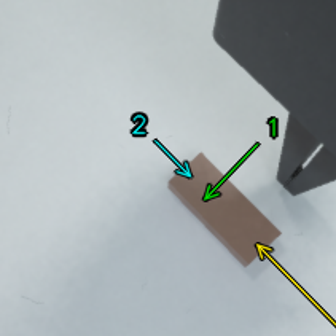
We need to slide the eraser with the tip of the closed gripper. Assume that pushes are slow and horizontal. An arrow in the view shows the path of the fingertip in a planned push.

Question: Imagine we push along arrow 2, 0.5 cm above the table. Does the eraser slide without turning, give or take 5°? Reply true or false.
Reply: true
